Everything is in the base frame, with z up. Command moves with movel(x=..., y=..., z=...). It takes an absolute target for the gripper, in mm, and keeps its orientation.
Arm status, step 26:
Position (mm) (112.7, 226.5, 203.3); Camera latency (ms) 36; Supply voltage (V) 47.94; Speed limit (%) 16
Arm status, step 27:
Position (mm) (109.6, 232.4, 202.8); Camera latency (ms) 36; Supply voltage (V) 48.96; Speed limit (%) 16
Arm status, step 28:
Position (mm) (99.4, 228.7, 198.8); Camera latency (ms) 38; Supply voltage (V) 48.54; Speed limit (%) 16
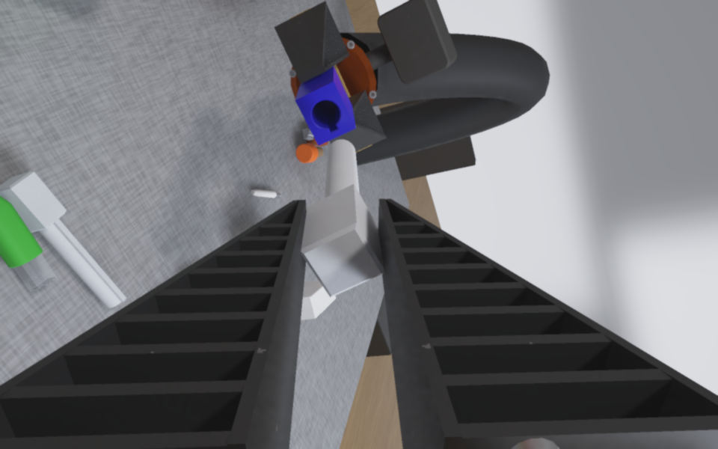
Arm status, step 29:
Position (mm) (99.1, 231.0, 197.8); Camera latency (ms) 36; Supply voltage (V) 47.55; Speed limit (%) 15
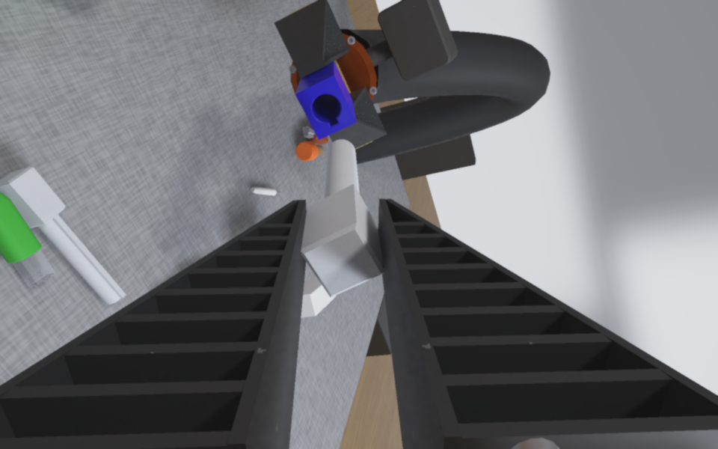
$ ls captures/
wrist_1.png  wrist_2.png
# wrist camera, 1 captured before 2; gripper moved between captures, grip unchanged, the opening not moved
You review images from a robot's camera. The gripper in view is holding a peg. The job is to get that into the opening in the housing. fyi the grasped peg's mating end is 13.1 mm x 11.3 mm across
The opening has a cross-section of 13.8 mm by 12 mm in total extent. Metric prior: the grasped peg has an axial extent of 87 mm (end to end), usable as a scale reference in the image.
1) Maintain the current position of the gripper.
movel(x=99.1, y=231.0, z=197.8)
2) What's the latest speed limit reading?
15%
